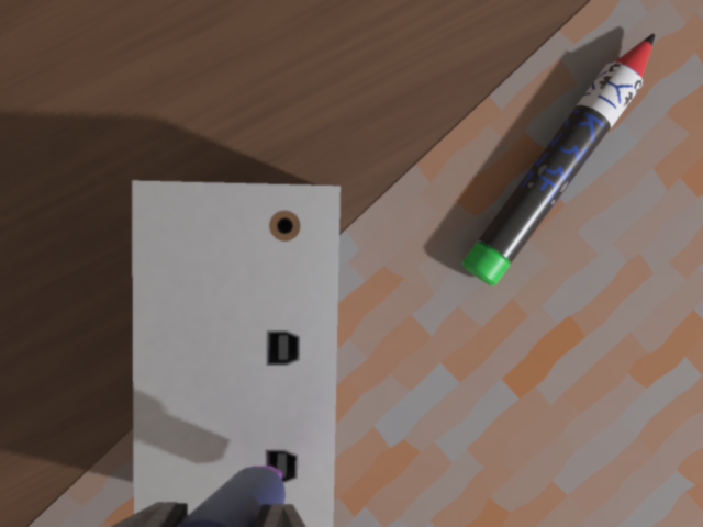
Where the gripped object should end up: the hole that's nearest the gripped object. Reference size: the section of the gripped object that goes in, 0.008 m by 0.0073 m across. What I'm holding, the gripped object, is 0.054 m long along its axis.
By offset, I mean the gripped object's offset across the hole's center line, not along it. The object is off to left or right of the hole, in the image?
Left

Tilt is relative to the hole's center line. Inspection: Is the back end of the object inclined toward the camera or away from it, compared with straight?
The back end is inclined 11.5° toward the camera.

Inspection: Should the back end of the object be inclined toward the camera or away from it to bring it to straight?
The back end should be inclined 11.5° away from the camera.

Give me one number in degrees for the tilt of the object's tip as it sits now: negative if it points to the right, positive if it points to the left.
-8.0°

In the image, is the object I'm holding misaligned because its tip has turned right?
Yes

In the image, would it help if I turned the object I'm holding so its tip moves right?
No
